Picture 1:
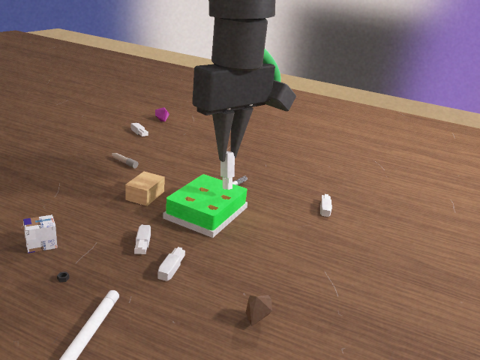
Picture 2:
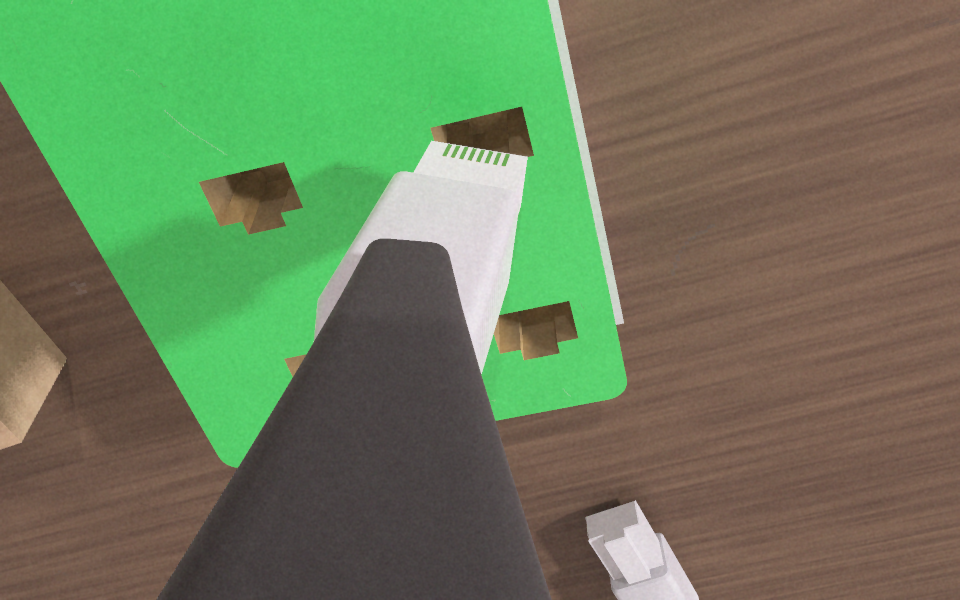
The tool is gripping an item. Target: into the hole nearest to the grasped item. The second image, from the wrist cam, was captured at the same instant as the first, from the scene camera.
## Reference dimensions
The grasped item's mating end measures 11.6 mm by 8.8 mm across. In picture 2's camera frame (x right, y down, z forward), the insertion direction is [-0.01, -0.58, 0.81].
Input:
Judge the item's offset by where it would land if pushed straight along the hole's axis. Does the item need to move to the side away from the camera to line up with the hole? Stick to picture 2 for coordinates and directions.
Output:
Yes
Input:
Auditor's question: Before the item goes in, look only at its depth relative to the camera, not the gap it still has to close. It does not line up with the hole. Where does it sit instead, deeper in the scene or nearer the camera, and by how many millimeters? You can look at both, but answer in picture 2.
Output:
Nearer the camera, 1.8 mm
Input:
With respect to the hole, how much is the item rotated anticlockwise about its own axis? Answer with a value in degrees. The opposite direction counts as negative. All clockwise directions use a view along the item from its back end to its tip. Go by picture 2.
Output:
-20
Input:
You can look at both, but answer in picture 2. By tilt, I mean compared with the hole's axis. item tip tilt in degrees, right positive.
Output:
10
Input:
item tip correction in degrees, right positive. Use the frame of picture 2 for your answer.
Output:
-10
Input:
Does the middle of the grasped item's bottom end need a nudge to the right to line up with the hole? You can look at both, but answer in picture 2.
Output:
yes
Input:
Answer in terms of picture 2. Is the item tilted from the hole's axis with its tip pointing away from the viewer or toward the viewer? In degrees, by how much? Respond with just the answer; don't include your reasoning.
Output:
away, 4°
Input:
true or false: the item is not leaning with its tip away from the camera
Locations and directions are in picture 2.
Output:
false
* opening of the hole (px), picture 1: x=225, y=197
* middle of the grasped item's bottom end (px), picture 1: x=227, y=188
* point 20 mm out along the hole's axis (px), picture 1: x=227, y=183
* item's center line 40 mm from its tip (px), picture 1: x=227, y=156
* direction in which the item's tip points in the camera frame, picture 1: [-0.02, 0.96, 0.28]
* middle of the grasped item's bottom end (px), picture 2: x=477, y=173
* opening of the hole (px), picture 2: x=482, y=141
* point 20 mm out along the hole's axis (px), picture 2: x=483, y=220
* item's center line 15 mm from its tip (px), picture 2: x=452, y=230
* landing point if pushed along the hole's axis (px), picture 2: x=476, y=129
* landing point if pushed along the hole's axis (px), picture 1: x=226, y=196
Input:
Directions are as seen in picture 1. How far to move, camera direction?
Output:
1.9 mm toward the camera.
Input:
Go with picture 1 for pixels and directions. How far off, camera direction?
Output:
1.9 mm too far from the camera.
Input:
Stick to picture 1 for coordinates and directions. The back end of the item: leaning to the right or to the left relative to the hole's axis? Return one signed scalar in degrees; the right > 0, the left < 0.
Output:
-5
